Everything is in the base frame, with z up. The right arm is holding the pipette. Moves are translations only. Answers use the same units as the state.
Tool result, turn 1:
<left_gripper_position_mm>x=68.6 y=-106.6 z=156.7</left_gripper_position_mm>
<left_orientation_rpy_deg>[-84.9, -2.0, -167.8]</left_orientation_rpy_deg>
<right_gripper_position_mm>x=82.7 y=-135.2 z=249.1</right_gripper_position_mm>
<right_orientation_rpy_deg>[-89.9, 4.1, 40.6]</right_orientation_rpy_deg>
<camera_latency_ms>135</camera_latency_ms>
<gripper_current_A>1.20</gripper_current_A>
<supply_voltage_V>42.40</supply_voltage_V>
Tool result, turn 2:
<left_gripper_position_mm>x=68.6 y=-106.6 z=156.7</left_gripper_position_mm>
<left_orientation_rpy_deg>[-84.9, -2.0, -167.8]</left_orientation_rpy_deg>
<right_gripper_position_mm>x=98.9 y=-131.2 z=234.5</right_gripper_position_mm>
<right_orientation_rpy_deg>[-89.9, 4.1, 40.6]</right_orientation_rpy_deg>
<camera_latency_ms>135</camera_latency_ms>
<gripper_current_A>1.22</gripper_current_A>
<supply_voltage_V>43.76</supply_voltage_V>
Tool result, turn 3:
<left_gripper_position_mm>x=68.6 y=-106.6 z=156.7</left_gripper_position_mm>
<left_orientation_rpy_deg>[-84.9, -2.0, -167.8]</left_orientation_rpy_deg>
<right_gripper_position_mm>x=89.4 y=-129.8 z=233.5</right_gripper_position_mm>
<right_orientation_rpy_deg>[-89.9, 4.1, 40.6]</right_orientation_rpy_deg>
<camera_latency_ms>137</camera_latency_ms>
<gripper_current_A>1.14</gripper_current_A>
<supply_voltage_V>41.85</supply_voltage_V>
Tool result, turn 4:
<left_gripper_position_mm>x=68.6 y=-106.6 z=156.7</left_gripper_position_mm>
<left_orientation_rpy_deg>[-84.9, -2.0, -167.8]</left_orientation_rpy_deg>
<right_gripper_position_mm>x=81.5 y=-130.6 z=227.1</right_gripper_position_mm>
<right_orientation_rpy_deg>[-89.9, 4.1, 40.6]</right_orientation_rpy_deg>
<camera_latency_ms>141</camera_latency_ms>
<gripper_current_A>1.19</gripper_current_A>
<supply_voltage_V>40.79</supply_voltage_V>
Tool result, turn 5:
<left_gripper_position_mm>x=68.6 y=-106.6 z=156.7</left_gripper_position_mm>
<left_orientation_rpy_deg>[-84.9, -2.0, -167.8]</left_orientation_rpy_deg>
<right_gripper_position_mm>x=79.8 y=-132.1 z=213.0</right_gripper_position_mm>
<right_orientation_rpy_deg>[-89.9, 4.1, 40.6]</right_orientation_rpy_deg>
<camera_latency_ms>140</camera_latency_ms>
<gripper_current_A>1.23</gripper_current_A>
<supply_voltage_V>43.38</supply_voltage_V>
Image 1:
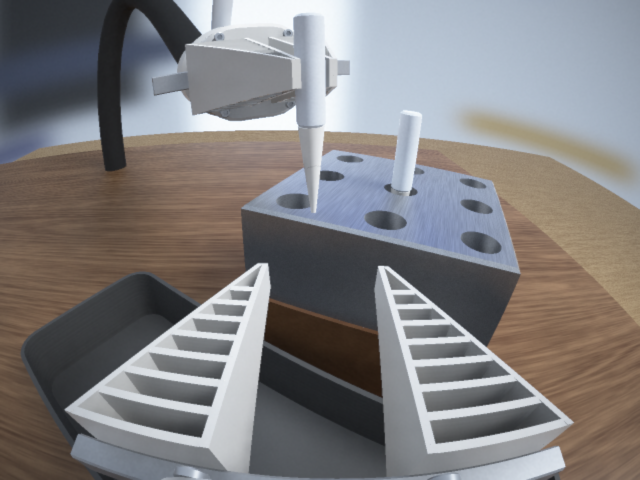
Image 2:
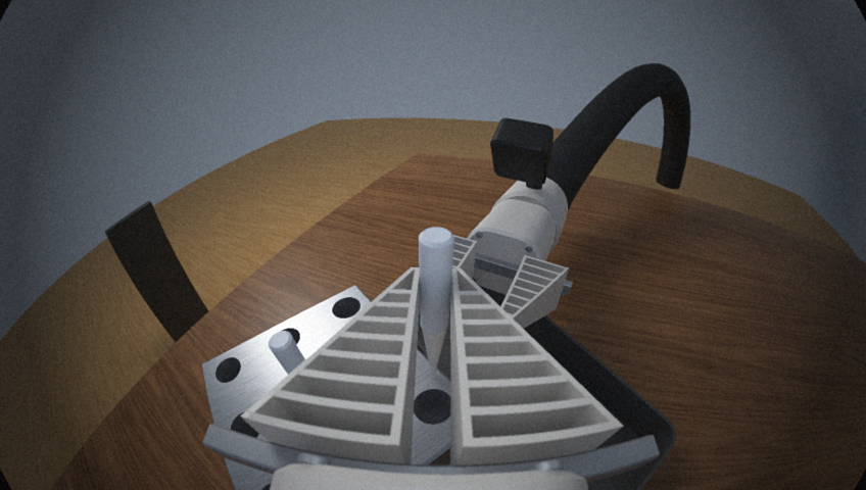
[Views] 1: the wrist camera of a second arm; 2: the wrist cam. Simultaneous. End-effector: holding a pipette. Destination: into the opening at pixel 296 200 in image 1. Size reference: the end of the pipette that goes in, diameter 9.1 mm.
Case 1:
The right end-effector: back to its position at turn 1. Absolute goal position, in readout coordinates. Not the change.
x=82.7 y=-135.2 z=249.1

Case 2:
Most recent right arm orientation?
[-89.9, 4.1, 40.6]

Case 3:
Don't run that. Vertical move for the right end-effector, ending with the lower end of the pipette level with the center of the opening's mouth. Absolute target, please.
x=79.8 y=-132.1 z=211.4
